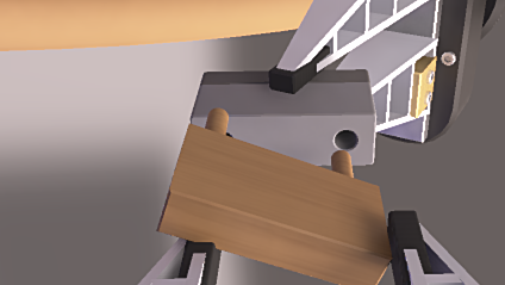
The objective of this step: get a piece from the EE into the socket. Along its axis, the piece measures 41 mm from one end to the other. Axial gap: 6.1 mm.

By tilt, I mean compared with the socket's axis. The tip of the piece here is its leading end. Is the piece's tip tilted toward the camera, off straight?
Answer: No.

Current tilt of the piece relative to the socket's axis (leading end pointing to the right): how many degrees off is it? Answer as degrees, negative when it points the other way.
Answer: 0

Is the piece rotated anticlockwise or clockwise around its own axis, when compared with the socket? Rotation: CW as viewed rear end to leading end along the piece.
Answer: clockwise

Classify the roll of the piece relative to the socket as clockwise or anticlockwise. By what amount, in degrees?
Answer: 22 deg clockwise

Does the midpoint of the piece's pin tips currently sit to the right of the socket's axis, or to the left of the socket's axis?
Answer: left

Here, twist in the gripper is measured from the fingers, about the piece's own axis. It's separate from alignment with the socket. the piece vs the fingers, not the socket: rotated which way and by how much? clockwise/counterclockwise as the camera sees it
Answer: clockwise, 22°

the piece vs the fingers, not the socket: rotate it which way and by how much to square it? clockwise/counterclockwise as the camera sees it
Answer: counterclockwise, 22°

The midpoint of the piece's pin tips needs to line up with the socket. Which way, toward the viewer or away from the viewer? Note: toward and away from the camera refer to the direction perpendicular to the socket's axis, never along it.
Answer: away
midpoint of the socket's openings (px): (283,141)
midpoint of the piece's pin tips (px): (280,137)
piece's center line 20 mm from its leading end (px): (279,183)
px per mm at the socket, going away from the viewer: 3.6
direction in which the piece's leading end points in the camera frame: [0.00, -0.58, 0.81]
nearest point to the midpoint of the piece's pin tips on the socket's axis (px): (283,154)
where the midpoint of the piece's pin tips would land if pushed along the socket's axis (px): (281,124)
